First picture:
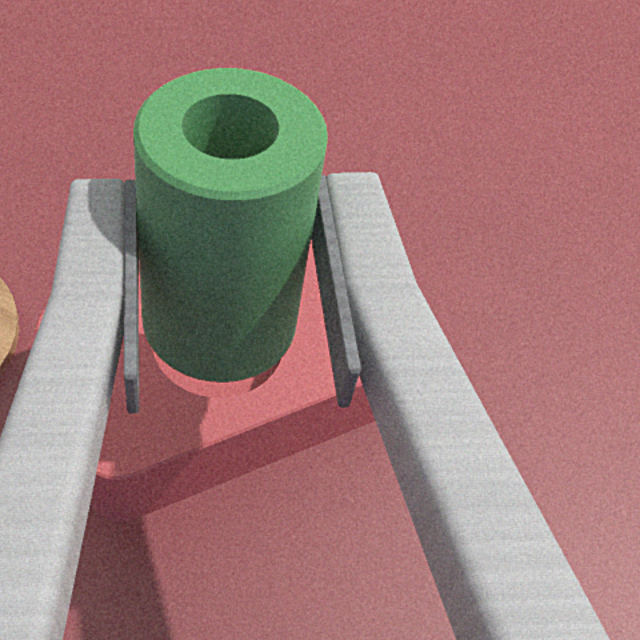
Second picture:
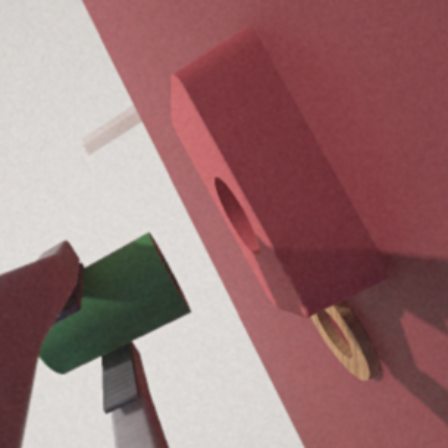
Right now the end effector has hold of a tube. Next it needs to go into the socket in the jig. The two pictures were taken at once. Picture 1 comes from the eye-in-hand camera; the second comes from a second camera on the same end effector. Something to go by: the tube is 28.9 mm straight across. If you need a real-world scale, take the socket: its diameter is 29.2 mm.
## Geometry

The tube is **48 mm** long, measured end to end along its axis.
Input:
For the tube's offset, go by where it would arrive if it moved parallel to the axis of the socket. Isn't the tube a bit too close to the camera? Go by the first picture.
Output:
Yes

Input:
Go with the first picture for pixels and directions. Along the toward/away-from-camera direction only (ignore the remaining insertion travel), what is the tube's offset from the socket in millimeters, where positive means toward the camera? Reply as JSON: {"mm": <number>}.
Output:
{"mm": 12.0}

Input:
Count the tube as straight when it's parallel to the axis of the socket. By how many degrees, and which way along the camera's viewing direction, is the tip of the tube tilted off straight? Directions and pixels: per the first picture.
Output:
3° toward the camera

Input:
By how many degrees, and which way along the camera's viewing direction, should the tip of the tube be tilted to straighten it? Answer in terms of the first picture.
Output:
3° away from the camera

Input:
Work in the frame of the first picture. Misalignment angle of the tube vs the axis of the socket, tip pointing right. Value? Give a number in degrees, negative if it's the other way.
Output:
0

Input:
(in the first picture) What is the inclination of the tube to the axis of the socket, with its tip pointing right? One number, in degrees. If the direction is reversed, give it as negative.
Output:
0
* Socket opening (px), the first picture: [217, 337]
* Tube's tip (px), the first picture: [219, 315]
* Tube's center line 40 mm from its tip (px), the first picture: [228, 162]
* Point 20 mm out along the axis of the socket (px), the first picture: [221, 284]
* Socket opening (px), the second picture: [236, 216]
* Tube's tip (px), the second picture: [170, 272]
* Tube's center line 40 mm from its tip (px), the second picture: [64, 327]
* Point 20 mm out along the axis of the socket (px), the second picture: [181, 247]
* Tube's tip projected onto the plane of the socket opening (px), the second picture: [250, 228]
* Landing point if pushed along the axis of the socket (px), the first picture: [214, 386]

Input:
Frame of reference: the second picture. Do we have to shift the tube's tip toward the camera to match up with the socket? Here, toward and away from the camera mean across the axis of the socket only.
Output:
No

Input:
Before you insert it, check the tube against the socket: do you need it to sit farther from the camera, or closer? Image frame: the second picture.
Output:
Farther
